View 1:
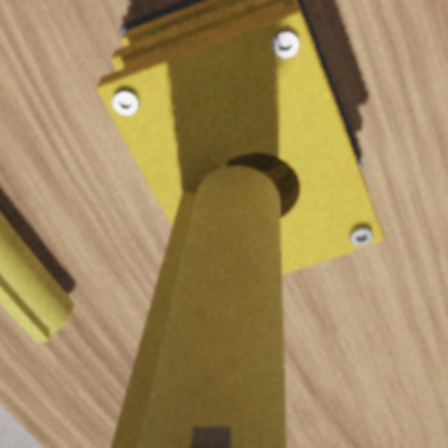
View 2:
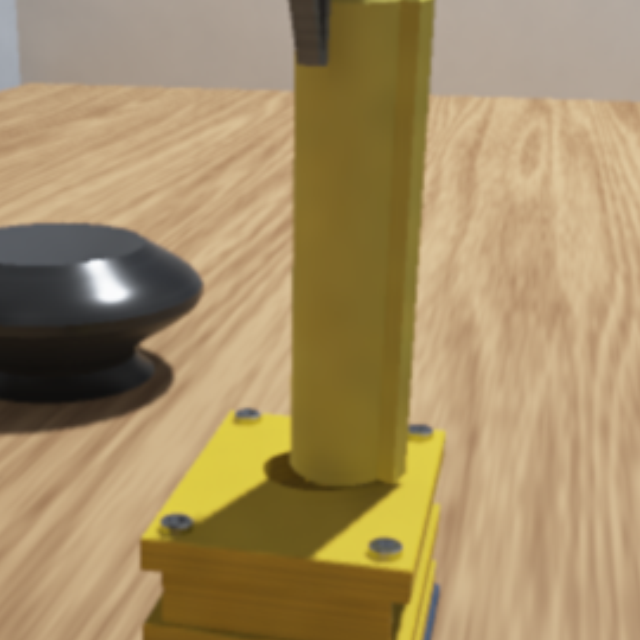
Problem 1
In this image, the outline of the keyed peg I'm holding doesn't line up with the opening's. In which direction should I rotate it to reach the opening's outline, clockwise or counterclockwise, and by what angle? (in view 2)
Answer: Counterclockwise, 21.0°.
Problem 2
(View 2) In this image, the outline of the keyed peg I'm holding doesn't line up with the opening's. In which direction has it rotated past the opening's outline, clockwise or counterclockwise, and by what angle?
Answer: Clockwise, 21.0°.
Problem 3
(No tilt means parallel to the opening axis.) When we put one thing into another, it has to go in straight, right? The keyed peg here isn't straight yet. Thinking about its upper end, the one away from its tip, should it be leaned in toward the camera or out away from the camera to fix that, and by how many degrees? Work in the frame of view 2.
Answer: Out away from the camera, 6.6 degrees.
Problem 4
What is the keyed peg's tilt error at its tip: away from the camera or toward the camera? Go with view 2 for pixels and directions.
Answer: The tip is off by 6.6° away from the camera.
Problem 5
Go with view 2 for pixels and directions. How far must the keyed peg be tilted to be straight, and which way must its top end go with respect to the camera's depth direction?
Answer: 6.6 degrees, top end away from the camera
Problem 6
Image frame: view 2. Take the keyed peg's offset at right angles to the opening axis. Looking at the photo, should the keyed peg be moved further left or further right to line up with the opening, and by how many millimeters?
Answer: Further left, 5.2 mm
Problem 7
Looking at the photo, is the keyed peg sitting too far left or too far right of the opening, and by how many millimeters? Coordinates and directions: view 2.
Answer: Too far right, 5.2 mm
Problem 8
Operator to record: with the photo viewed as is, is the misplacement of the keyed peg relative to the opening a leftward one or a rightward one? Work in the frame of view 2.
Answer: Rightward
